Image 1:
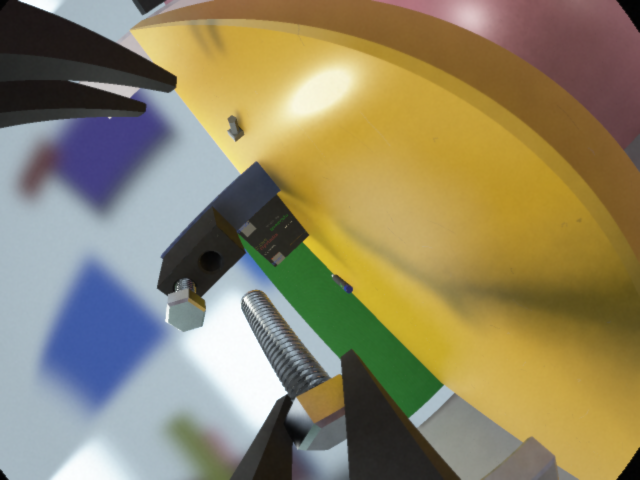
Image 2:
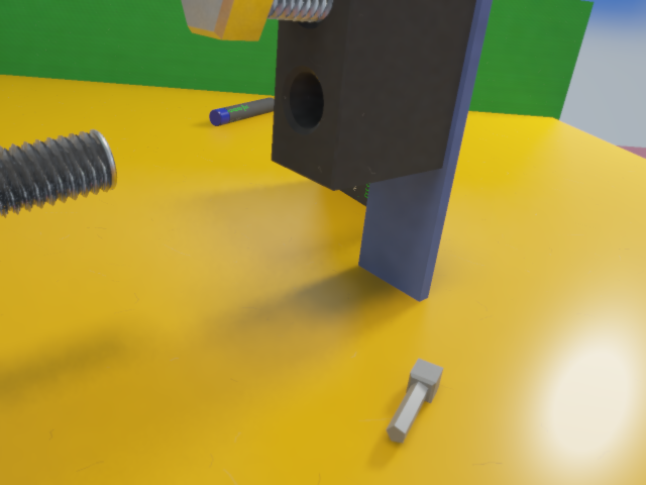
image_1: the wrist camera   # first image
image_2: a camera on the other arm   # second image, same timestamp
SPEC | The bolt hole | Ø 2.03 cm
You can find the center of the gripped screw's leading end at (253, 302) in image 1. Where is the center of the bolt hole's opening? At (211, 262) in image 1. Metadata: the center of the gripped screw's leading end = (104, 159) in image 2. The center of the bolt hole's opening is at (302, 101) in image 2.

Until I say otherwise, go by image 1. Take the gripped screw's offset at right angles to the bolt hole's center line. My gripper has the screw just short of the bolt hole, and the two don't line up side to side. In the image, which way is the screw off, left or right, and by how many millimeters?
Right, 23.2 mm

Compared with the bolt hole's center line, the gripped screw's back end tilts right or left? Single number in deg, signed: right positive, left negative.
4

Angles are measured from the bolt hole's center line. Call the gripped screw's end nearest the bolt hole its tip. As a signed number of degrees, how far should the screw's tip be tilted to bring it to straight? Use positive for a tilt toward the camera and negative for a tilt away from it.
+4°

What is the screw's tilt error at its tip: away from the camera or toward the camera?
The tip is off by 4° away from the camera.

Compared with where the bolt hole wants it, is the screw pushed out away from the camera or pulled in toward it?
Pushed out

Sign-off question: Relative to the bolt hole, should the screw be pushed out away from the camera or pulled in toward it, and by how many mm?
In toward the camera, 2.6 mm
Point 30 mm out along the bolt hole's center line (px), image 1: (213, 280)
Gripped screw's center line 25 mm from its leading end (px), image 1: (266, 323)
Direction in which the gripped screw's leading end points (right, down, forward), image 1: [-0.49, -0.29, 0.82]
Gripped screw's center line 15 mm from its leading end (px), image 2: (54, 170)
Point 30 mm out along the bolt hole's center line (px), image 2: (230, 105)
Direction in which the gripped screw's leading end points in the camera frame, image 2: [0.75, -0.31, 0.59]
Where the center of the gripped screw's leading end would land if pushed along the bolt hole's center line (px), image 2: (275, 140)
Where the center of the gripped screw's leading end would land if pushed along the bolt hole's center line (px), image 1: (236, 258)
